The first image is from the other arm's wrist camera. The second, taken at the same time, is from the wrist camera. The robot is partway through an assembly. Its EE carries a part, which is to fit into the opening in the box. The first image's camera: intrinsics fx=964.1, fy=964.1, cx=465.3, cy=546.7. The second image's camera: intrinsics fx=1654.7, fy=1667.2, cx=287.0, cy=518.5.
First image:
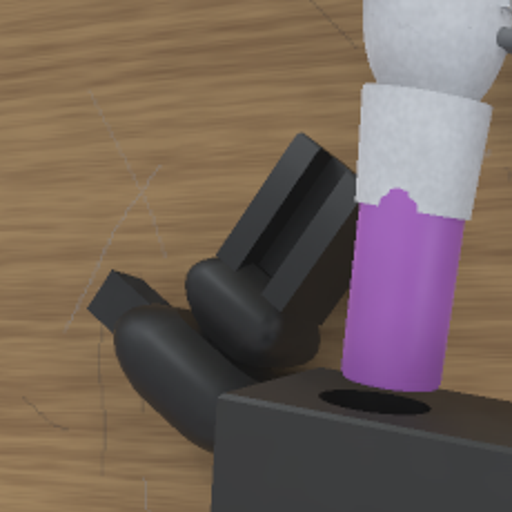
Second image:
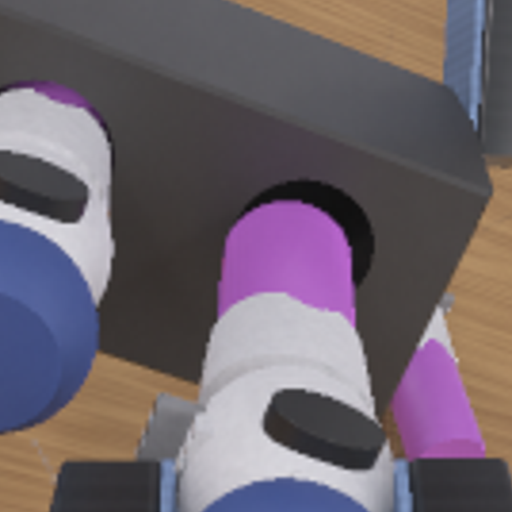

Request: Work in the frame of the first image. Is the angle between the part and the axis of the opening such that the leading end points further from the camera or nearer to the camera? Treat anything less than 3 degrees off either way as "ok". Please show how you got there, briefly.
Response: If it were straight, the part would be seen about 81° from end-on
It's seen about 80° from end-on
Its tail end leans 81 - 80 = 1° nearer to the camera, so its leading end points further from the camera
Answer: ok
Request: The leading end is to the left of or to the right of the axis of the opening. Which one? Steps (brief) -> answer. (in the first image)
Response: Leading end at [390, 380], opening at [375, 401]
Gap along the axis ≈ 2.8 mm
Pushed straight in, it lands at [388, 403]
Its miss has a component of 13.1 px to the right
Scale that way ≈ 8.07 px/mm
Offset = 13.1 / 8.07 = 1.6 mm
Answer: right
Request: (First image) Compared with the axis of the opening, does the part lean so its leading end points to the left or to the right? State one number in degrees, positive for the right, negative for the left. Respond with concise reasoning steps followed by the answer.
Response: Leading end at [390, 380]
30 mm back along its center line: [424, 119]
If it were straight, that would be at [420, 119]
The difference has a component of 4.6 px to the right
At about 8.84 px/mm, that's 4.6 / 8.84 = 0.5 mm
Its tail end leans asin(0.5 / 30) = 1° that way, so its leading end points to the left
Answer: -1
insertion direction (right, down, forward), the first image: [-0.14, 0.94, 0.32]
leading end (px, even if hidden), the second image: [286, 259]
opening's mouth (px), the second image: [302, 247]
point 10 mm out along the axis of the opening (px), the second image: [305, 293]
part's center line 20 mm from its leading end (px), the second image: [286, 356]
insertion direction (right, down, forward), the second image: [-0.02, -0.56, 0.83]
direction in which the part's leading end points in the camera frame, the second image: [0.00, -0.55, 0.84]
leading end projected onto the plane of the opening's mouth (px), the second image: [286, 246]
